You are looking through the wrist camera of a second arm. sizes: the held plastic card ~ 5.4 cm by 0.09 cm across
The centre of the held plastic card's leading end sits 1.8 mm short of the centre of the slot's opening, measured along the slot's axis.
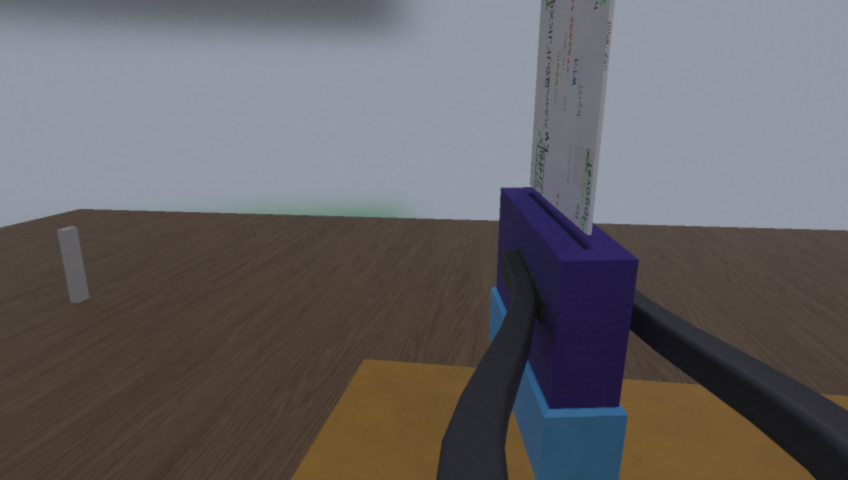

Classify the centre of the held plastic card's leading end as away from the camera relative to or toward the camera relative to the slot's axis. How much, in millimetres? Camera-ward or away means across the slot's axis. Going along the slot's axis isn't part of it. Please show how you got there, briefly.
Tip at [554, 206], slot at [553, 215]
Gap along the axis ≈ 1.8 mm
Pushed straight in, it lands at [554, 212]
Its miss has a component of 2.6 px away from the camera
Scale that way ≈ 0.96 px/mm
Offset = 2.6 / 0.96 = 2.7 mm
=> away, 2.7 mm
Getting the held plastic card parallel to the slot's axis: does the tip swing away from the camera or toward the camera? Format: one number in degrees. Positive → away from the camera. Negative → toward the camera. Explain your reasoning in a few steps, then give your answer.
If it were straight, the held plastic card would be seen about 76° from end-on
It's seen about 76° from end-on
Its back end leans 76 - 76 = 0°
=> 0
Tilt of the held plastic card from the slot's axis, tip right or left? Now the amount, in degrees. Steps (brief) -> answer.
Tip at [554, 206]
50 mm back along its center line: [570, 4]
If it were straight, that would be at [570, 3]
The difference has a component of 0.4 px left
At about 4.31 px/mm, that's 0.4 / 4.31 = 0.1 mm
Its back end leans asin(0.1 / 50) = 0° that way
=> 0°
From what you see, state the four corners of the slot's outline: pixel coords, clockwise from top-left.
[527, 192], [532, 192], [590, 247], [584, 247]
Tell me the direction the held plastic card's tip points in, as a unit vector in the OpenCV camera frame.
[0.00, 0.95, 0.31]
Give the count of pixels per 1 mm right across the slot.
3.9
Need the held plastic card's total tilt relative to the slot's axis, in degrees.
0°
